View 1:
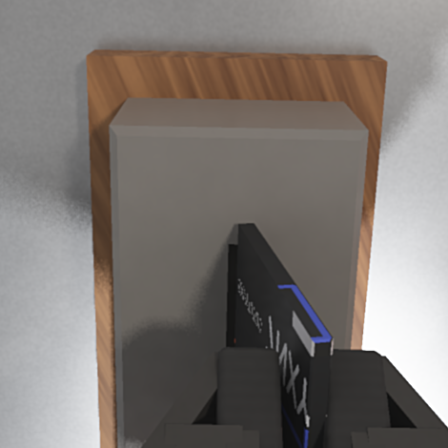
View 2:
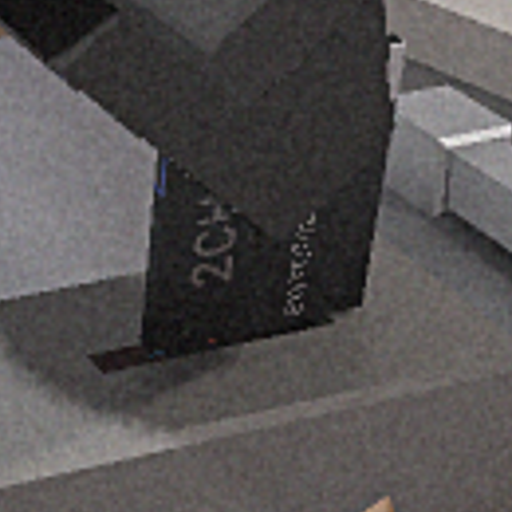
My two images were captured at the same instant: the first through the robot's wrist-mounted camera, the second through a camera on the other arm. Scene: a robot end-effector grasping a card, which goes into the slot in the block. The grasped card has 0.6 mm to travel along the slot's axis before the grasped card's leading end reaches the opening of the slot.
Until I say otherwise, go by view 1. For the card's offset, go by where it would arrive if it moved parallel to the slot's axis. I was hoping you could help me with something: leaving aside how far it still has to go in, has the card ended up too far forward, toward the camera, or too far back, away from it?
forward

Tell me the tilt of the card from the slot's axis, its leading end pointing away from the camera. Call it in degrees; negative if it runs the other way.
-2

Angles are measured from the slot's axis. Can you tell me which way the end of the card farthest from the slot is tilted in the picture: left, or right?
Right

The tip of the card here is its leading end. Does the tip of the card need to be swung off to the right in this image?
Yes.

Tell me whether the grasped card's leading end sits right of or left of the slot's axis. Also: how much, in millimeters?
Right, 0.5 mm

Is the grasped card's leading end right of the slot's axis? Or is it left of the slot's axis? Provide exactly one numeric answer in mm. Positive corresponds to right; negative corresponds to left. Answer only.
0.5

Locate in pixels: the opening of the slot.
(240, 331)

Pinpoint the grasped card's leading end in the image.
(242, 305)

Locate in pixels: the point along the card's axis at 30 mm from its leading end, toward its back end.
(309, 436)

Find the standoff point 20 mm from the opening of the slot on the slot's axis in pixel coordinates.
(245, 411)

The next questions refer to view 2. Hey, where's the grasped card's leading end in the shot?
(251, 326)

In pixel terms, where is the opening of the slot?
(212, 339)

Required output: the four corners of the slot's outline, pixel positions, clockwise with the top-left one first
(86, 355), (316, 306), (336, 323), (103, 373)

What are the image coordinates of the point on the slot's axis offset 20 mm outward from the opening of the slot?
(217, 158)

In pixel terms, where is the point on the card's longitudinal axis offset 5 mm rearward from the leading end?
(257, 288)

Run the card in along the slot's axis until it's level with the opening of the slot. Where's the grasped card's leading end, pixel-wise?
(251, 331)

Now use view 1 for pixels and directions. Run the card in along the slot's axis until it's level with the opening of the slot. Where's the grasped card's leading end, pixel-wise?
(242, 303)
